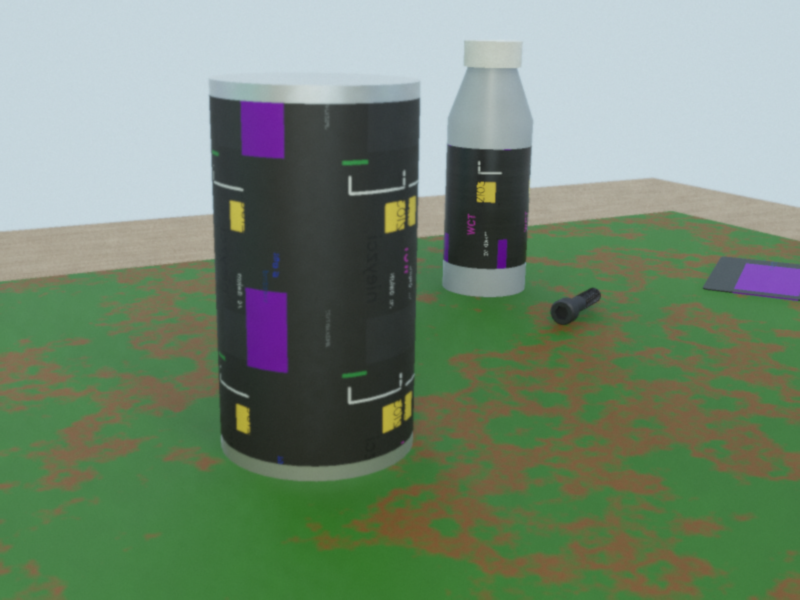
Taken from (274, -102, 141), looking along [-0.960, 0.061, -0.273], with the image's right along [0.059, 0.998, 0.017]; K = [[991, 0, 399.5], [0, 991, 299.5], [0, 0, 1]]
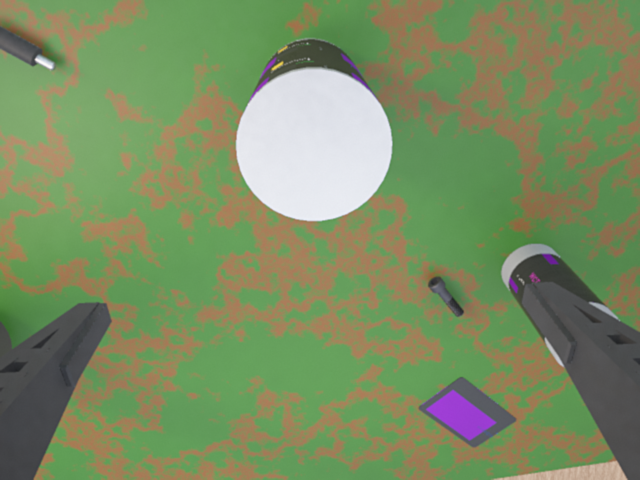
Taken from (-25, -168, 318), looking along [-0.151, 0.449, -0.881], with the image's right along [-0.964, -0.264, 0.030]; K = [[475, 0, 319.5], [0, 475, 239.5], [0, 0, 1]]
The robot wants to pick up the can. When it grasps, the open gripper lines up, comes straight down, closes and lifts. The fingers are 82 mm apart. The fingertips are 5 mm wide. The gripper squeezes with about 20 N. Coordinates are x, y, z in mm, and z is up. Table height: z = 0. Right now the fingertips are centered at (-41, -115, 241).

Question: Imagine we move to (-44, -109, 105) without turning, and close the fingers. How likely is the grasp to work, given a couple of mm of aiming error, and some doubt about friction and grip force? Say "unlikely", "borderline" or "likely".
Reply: likely

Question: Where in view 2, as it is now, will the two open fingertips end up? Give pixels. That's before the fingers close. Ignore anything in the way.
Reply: (222, 143) and (402, 136)
